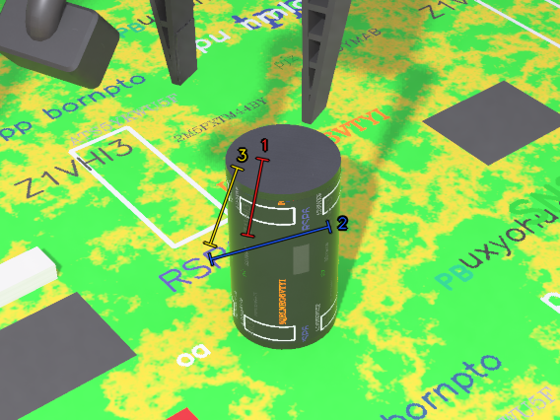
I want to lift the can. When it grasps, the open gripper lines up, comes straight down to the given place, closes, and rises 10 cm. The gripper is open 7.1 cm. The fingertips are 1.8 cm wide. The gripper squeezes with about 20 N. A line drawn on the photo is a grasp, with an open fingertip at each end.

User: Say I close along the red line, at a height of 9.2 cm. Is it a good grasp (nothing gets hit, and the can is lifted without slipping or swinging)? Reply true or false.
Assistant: true
